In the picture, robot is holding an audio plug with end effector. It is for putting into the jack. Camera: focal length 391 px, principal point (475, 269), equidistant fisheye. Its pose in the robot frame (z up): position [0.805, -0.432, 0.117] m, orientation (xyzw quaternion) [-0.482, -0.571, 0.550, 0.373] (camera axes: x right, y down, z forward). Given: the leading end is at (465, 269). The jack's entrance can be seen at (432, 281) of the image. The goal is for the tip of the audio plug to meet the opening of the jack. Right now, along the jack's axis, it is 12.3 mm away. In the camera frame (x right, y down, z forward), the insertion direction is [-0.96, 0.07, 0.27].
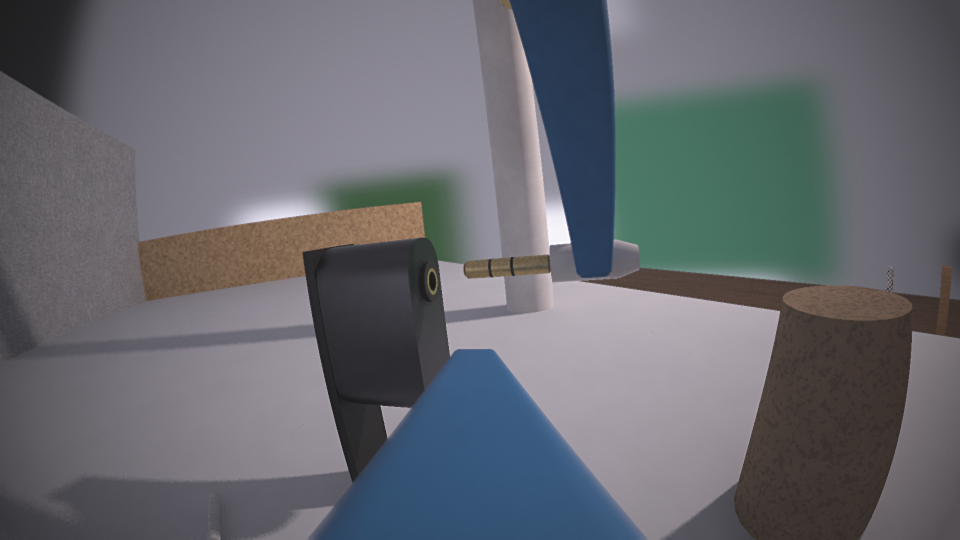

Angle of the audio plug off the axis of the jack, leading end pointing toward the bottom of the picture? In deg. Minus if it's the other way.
0
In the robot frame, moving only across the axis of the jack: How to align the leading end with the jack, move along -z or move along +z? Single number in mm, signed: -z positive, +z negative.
3.1
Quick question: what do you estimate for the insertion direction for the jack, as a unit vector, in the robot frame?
[0.00, -1.00, 0.00]
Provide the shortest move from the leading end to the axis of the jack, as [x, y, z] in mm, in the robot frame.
[1.2, 0.0, -3.1]
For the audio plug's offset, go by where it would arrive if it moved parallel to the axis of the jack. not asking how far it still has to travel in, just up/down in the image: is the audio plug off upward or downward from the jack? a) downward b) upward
b
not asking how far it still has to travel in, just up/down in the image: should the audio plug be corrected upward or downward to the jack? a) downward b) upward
a
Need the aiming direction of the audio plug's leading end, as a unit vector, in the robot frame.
[0.00, -1.00, 0.00]
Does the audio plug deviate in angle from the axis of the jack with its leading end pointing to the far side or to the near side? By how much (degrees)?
0°
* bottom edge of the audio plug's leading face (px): (465, 276)
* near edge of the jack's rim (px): (428, 281)
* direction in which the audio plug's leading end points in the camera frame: [-0.96, 0.07, 0.27]
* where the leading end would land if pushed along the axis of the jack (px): (432, 272)
